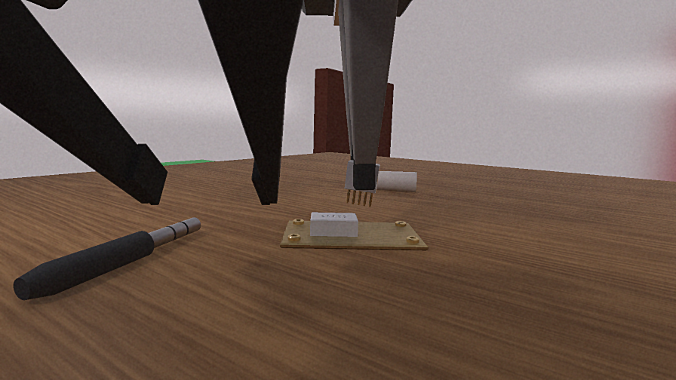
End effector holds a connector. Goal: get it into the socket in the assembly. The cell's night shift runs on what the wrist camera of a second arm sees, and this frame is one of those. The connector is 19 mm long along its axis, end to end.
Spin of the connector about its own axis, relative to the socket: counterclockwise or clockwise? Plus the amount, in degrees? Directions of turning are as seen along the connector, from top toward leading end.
Clockwise, 12°

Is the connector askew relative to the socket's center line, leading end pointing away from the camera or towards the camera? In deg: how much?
Away, 1°

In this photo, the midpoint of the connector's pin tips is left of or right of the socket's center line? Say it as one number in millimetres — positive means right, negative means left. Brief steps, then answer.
Leading end at (358,204), socket at (334,216)
Gap along the axis ≈ 6.9 mm
Pushed straight in, it lands at (358,219)
Its miss has a component of 24.1 px right
Scale that way ≈ 2.2 px/mm
Offset = 24.1 / 2.2 = 11.0 mm
Final answer: 11.0

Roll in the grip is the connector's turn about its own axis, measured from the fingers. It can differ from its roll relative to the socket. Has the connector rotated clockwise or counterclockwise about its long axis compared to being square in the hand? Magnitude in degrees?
Clockwise, 12°

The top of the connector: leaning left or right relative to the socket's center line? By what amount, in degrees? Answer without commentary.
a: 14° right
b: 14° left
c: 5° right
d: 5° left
c

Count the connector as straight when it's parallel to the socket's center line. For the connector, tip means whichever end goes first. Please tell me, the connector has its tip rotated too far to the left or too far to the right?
Too far to the left.

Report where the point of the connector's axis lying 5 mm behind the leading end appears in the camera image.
(360,193)

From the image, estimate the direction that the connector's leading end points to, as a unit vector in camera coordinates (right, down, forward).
[-0.12, 0.98, 0.17]

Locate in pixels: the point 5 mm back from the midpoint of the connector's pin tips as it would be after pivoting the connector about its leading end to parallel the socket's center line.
(359,193)
